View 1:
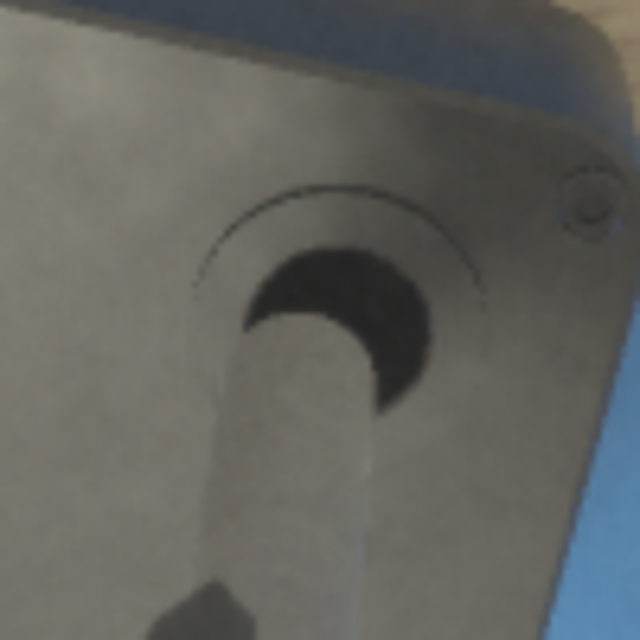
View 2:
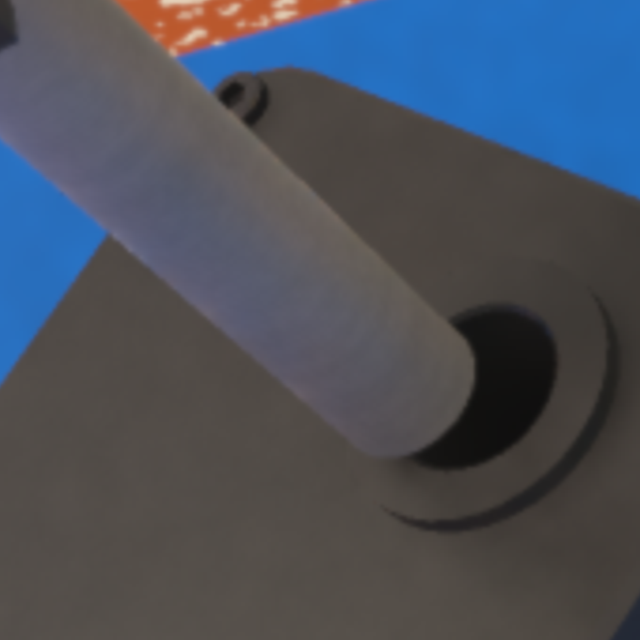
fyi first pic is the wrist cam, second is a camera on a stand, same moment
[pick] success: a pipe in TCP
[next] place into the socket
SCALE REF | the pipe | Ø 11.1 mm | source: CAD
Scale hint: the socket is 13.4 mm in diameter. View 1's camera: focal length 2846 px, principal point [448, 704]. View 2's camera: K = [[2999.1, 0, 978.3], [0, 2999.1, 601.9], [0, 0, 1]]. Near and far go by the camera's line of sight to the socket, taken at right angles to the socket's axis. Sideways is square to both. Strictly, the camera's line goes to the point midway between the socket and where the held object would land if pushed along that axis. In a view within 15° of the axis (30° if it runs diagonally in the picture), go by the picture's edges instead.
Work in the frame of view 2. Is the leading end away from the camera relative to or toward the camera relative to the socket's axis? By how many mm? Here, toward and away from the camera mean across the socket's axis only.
away, 1.4 mm
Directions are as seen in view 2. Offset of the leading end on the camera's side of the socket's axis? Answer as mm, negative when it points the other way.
-1.4
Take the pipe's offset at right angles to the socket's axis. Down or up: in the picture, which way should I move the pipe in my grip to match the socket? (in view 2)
up
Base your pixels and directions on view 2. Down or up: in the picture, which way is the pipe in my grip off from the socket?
down
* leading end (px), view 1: [299, 383]
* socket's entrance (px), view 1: [338, 336]
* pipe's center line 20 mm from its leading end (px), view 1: [286, 497]
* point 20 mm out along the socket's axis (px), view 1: [328, 444]
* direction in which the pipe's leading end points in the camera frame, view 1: [0.00, -0.48, 0.88]
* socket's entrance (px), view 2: [473, 386]
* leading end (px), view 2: [408, 390]
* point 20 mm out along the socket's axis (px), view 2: [323, 243]
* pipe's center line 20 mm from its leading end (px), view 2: [251, 246]
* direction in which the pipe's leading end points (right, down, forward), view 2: [0.37, 0.43, 0.82]
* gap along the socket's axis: 3.1 mm
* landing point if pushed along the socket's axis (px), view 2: [430, 411]
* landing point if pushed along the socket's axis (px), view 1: [301, 368]
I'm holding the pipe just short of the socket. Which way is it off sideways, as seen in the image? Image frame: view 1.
Left.
